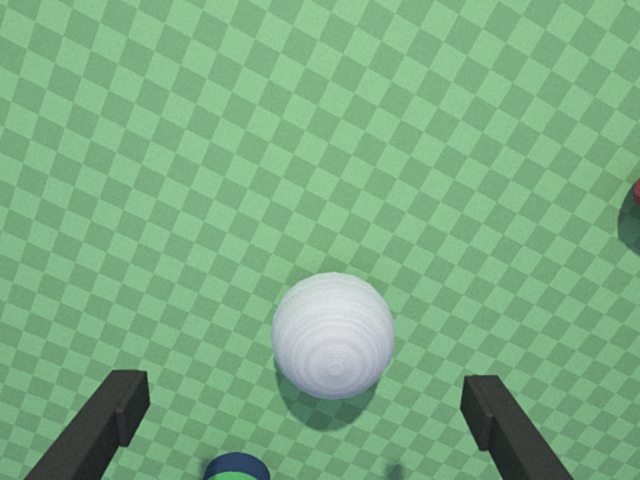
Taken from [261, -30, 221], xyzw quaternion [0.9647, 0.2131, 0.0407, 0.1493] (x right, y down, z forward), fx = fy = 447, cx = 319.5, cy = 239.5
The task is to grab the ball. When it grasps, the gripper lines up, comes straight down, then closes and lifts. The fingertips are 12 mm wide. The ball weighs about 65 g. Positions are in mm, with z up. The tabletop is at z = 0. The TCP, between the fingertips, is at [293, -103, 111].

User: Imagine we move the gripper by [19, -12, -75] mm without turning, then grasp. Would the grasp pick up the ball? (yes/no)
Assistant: yes

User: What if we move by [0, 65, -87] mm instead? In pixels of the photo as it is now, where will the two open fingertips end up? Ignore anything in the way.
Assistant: [267, 145] and [474, 151]

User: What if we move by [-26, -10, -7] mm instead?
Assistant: [62, 366] and [362, 370]

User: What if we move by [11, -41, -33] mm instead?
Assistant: [172, 426] and [404, 429]
